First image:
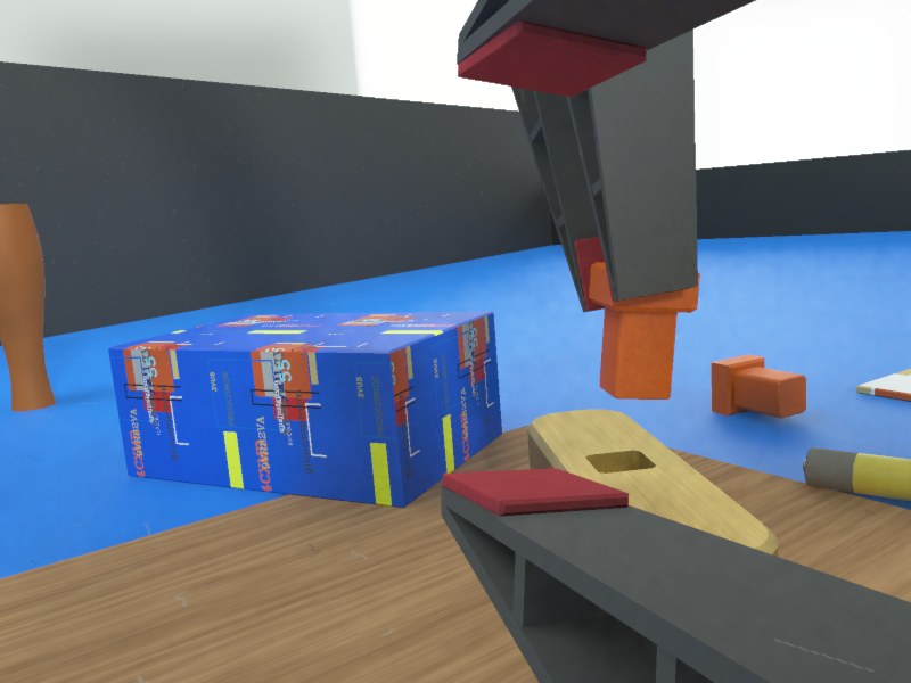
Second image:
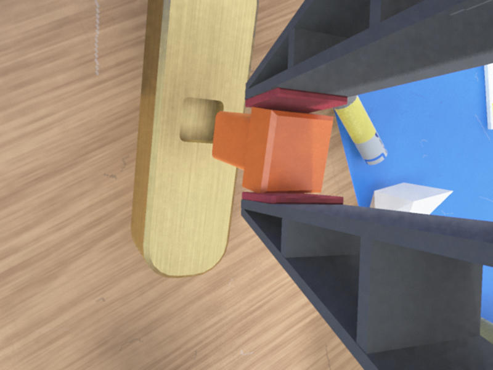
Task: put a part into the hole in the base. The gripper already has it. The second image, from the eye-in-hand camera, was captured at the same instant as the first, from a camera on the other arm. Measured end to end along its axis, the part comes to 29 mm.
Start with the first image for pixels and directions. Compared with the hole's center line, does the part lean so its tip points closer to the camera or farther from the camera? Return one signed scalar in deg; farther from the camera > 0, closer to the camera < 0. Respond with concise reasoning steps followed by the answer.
If it were straight, the part would be seen about 76° from end-on
It's seen about 78° from end-on
Its tail end leans 78 - 76 = 2° farther from the camera, so its tip points closer to the camera
Answer: -2

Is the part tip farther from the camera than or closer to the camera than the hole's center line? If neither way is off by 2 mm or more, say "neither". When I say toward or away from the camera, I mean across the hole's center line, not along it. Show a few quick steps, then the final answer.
The first image: tip at (633, 393), hole at (619, 461)
The second image: tip at (233, 136), hole at (202, 121)
Let g be the gap along the axis, d the offset away from the first image's camera, and s the offset to the right in the first image
s ≈ 3.9 mm
In the first image it looks 15.6 mm out along the axis: 0.95 g + 0.33 d = 15.6
In the second image it looks 1.3 mm across the axis (down is positive): -1.0 d + 0.1 s = 1.3
Solving: g = 16.7 mm, d = -0.9 mm
Answer: neither

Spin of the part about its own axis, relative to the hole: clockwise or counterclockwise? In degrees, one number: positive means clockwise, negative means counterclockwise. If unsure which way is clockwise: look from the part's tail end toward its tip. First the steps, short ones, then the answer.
Across its tip, its midline runs from (605, 392) to (661, 393)
Matched to the hole, that would run from (605, 392) to (661, 393)
So it's rolled about 0°
Answer: 0

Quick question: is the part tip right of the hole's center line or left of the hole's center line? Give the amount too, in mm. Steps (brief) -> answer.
Tip at (633, 393), hole at (619, 461)
Gap along the axis ≈ 16.8 mm
Pushed straight in, it lands at (636, 462)
Its miss has a component of 16.7 px right
Scale that way ≈ 4.34 px/mm
Offset = 16.7 / 4.34 = 3.8 mm
Answer: Right, 3.8 mm
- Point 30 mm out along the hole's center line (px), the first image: (614, 336)
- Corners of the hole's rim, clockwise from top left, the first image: (583, 455), (638, 449), (658, 467), (599, 474)
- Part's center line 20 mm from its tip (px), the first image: (640, 307)
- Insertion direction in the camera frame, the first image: [0.08, 0.98, 0.17]
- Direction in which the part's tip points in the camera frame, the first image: [-0.04, 0.99, 0.15]
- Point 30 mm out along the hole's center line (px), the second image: (244, 134)
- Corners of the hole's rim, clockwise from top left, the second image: (183, 96), (224, 101), (219, 144), (178, 141)
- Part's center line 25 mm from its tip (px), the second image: (288, 151)
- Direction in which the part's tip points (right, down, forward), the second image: [-0.55, -0.24, 0.80]
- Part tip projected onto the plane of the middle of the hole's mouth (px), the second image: (211, 128)
